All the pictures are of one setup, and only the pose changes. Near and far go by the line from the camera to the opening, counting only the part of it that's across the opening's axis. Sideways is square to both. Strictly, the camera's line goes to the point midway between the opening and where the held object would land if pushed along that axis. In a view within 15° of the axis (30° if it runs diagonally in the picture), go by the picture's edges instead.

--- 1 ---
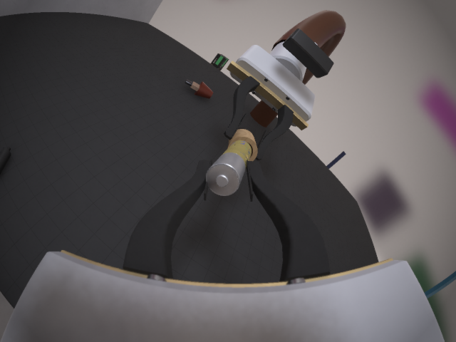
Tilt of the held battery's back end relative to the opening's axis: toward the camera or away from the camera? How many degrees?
toward, 7°

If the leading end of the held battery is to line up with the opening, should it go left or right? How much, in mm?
right, 1.6 mm

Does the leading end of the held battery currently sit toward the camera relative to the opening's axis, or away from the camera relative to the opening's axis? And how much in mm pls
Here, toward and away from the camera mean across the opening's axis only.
toward, 4.3 mm

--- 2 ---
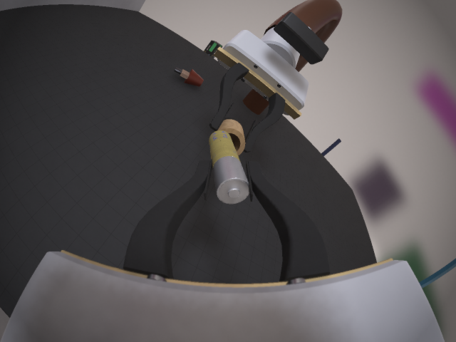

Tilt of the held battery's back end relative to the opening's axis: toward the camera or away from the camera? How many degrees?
away, 3°

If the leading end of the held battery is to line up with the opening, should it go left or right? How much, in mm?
right, 7.8 mm

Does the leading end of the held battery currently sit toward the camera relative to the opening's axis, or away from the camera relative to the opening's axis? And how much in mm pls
toward, 2.9 mm

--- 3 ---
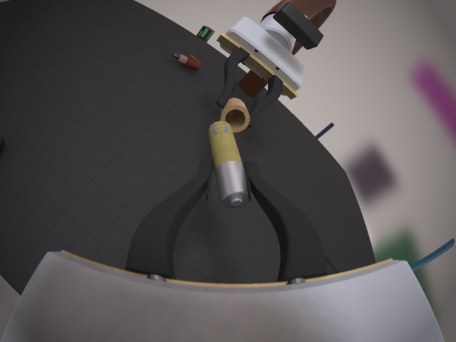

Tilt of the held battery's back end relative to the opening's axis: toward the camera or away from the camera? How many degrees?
away, 16°

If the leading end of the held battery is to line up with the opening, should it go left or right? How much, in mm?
right, 13.8 mm

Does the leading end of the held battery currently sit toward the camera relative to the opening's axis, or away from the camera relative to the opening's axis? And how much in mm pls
toward, 1.2 mm

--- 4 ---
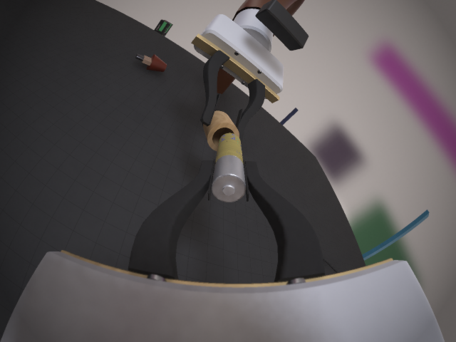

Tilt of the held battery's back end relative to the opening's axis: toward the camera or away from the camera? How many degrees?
toward, 13°

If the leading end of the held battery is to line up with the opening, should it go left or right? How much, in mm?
left, 2.6 mm

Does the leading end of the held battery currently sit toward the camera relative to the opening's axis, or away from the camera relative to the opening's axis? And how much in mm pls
away, 5.4 mm

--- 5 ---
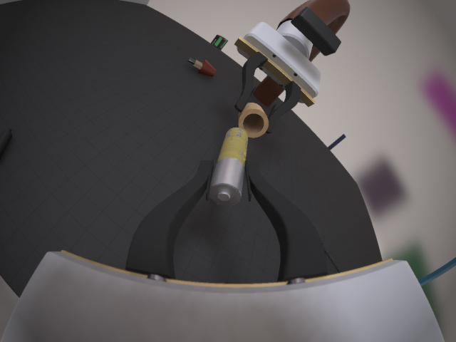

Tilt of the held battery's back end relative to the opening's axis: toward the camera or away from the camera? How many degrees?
away, 6°

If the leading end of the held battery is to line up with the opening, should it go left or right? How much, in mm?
right, 15.8 mm

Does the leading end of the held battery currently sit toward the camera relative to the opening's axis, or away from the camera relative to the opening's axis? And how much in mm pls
away, 3.7 mm

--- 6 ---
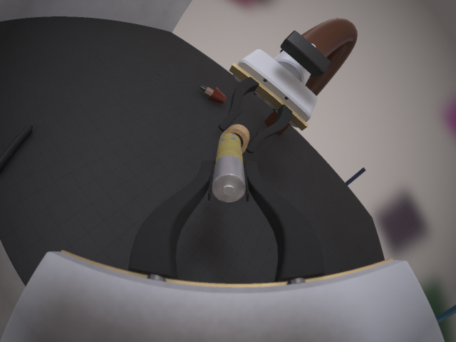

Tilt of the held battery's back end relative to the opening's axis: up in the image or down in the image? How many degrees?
down, 8°

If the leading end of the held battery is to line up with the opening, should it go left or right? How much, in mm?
left, 0.3 mm

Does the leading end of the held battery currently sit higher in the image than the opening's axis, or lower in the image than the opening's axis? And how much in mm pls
higher, 4.6 mm

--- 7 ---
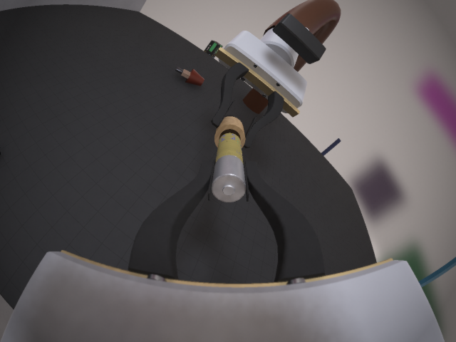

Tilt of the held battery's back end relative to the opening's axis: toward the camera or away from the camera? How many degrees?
0°

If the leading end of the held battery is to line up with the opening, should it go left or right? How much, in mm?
0.0 mm

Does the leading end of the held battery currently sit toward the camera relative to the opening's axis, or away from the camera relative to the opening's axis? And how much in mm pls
0.0 mm

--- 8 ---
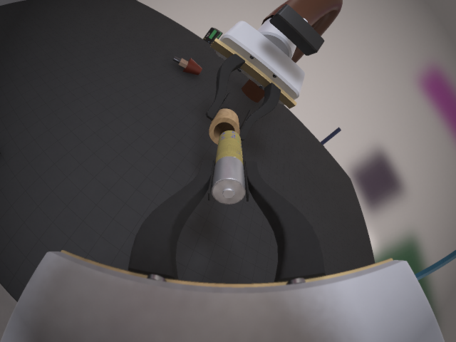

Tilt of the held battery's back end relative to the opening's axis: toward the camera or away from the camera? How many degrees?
0°

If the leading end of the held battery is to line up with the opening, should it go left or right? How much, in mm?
left, 5.1 mm

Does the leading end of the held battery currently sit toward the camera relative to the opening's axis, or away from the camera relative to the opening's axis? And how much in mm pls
away, 1.8 mm
